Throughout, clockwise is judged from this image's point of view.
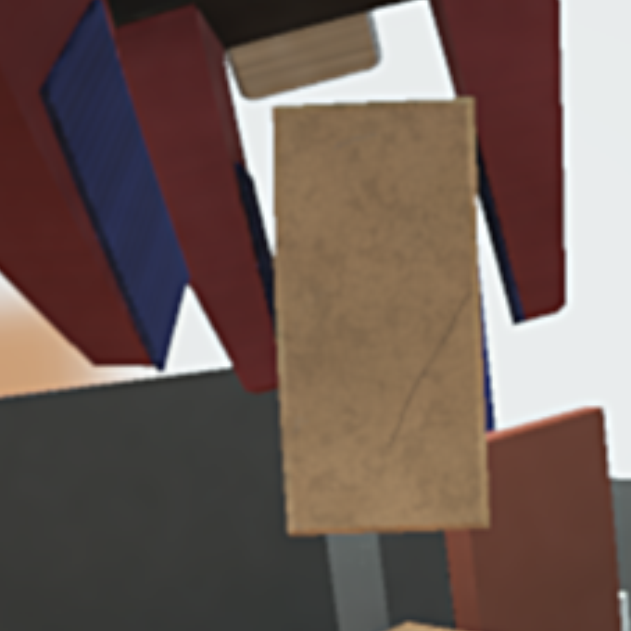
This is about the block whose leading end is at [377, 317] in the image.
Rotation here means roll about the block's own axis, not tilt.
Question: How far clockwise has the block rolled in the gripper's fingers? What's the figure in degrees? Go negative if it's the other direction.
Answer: 12.7

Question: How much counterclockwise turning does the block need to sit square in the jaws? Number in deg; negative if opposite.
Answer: 12.7
